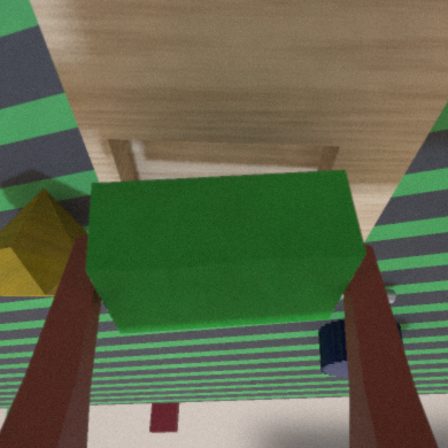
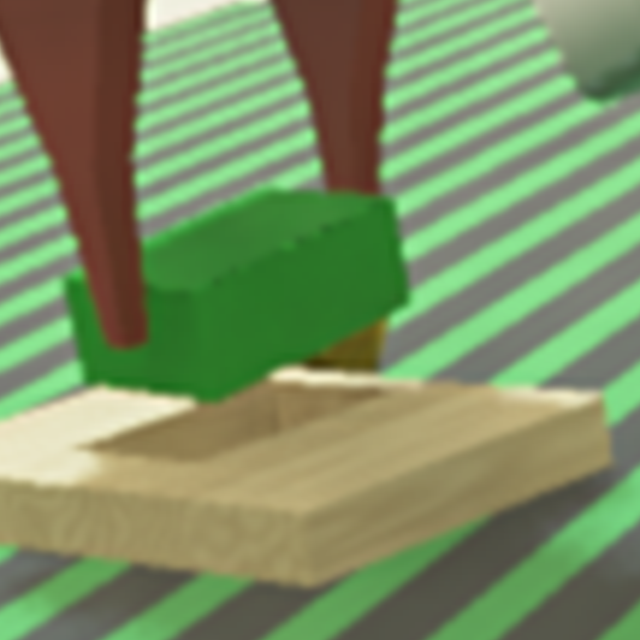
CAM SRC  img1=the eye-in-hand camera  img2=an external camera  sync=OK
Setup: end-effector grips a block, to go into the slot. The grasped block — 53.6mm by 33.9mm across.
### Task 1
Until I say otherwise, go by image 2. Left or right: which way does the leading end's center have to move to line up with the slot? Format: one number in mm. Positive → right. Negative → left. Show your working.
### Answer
Leading end at (250, 346), slot at (236, 418)
Gap along the axis ≈ 14.0 mm
Pushed straight in, it lands at (260, 420)
Its miss has a component of 23.8 px right
Scale that way ≈ 5.39 px/mm
Offset = 23.8 / 5.39 = 4.4 mm
=> -4.4
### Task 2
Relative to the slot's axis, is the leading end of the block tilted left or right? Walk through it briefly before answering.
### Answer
Leading end at (250, 346)
20 mm back along its center line: (230, 242)
If it were straight, that would be at (235, 239)
The difference has a component of 5.5 px left
At about 5.49 px/mm, that's 5.5 / 5.49 = 1.0 mm
Its tail end leans asin(1.0 / 20) = 3° that way, so its leading end points right
=> Right
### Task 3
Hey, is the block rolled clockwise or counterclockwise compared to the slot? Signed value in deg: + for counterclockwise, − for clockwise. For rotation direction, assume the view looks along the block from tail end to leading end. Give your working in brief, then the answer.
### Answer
Across its leading end, its midline runs from (149, 395) to (345, 299)
Matched to the slot, that would run from (149, 395) to (345, 299)
So it's rolled about 0°
=> 0
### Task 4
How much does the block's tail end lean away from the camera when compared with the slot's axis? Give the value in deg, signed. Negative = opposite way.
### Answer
-6
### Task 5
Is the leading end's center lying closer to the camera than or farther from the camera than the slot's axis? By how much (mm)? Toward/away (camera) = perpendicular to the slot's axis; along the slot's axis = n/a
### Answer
4.0 mm closer
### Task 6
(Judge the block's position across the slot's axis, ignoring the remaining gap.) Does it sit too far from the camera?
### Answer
No.
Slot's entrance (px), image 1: (223, 186)
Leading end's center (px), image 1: (219, 219)
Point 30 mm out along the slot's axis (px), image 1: (219, 289)
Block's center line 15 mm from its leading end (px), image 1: (224, 274)
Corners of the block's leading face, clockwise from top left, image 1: (94, 182), (342, 169), (314, 247), (122, 259)
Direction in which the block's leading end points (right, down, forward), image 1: [-0.08, -0.88, 0.46]
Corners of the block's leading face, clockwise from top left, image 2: (87, 387), (283, 292), (410, 306), (214, 404)
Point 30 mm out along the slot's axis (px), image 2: (214, 260)
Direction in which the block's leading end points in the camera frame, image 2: [0.16, 0.91, 0.37]
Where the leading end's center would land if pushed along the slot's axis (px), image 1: (221, 172)
